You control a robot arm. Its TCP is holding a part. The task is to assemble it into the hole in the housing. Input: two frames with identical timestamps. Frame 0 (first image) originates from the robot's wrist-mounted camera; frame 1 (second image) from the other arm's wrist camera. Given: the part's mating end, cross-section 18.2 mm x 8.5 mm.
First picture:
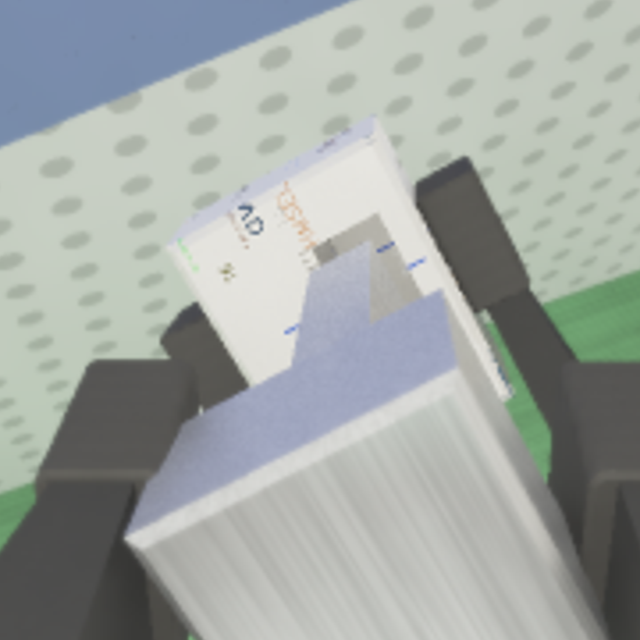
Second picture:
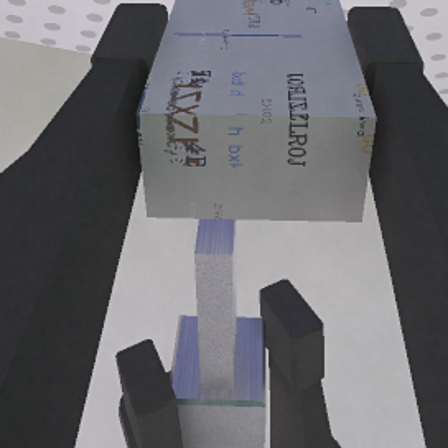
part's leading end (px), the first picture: [375, 319]
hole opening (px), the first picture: [378, 292]
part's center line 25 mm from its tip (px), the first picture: [376, 387]
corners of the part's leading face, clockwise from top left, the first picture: [309, 272], [370, 239], [440, 365], [380, 396]
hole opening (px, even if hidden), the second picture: [220, 133]
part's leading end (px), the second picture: [216, 223]
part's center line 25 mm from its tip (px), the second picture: [218, 295]
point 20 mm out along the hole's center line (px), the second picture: [222, 207]
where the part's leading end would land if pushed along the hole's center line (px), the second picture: [214, 121]
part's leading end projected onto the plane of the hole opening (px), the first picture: [375, 264]
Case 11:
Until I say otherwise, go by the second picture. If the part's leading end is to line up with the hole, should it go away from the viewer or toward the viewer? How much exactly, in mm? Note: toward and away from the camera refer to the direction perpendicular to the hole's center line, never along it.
3.9 mm toward
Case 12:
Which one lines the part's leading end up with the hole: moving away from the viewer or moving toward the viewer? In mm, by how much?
3.9 mm toward
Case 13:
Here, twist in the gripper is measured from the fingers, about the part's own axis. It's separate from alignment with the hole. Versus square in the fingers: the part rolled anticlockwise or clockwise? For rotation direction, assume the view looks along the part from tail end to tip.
anticlockwise
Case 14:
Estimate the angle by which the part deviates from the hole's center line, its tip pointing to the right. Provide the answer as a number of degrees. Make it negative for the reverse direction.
0
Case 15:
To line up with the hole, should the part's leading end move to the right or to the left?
right
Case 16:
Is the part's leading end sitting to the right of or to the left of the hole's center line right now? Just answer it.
left
